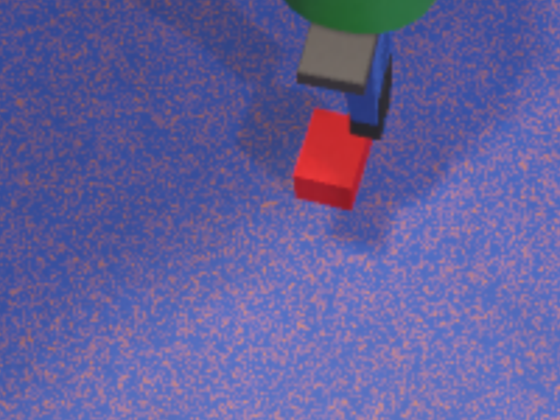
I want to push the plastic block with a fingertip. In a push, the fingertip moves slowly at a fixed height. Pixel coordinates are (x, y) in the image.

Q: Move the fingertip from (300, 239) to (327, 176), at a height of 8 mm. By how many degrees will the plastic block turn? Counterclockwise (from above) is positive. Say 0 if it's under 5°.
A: 0
